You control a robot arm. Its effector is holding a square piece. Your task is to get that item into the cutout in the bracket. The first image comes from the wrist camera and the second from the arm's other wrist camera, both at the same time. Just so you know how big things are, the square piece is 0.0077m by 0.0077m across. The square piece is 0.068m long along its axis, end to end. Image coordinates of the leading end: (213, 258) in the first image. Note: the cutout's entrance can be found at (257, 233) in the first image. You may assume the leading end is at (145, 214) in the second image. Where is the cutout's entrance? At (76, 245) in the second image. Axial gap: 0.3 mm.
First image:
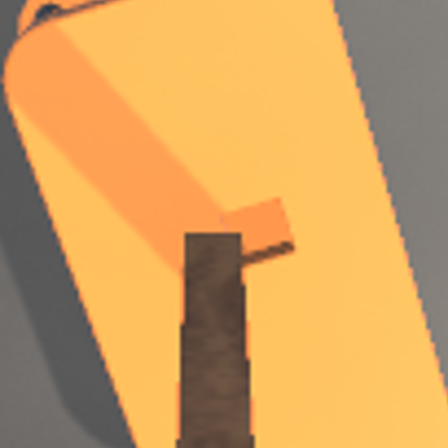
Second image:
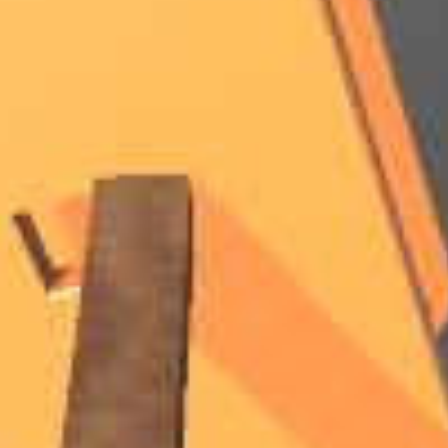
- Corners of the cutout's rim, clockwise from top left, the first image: (219, 215), (278, 197), (295, 251), (237, 268)
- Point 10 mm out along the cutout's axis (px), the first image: (263, 263)
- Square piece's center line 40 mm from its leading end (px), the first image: (214, 403)
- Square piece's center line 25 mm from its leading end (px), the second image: (129, 399)
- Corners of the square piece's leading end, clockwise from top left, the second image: (95, 173), (191, 172), (194, 253), (101, 254)
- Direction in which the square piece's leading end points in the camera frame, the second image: [0.02, -0.66, 0.75]
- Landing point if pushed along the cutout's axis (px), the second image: (145, 212)
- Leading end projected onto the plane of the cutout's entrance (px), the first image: (213, 257)
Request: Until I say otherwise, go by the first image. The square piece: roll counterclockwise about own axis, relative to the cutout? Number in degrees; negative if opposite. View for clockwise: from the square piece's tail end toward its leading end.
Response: -17
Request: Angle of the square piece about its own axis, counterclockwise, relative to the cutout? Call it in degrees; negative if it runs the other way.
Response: -17
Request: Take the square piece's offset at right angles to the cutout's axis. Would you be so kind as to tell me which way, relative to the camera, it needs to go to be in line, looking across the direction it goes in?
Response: Toward the camera
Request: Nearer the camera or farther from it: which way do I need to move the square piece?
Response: Nearer the camera.
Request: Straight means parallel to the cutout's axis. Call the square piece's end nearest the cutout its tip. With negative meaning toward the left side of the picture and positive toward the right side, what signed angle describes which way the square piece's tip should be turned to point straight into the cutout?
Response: -2°
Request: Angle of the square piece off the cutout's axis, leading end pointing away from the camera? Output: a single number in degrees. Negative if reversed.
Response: 0
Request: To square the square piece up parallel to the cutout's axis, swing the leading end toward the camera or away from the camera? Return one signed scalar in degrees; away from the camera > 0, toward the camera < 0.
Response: 0
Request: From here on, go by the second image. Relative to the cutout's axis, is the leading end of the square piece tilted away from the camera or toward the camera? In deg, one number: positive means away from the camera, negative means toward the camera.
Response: 0
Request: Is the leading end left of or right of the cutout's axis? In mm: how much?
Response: Right, 5.2 mm
